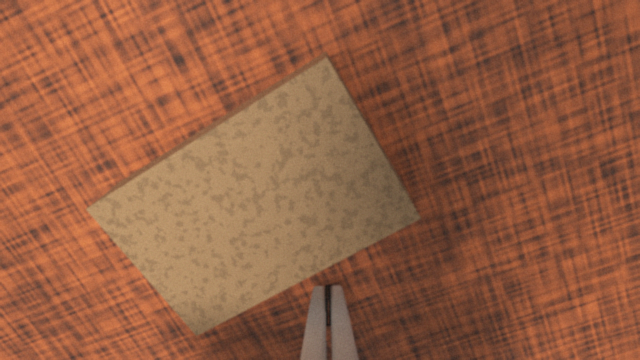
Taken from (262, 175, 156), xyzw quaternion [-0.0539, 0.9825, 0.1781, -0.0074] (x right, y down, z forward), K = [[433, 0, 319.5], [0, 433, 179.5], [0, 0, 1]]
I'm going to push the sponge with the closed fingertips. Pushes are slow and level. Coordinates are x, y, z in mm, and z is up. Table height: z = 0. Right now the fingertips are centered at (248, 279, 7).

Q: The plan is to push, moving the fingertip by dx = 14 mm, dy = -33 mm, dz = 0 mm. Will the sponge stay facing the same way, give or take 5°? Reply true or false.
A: false

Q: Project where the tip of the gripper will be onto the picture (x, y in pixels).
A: (299, 217)

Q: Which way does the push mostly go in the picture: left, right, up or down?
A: up

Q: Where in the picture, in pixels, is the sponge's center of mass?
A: (259, 198)
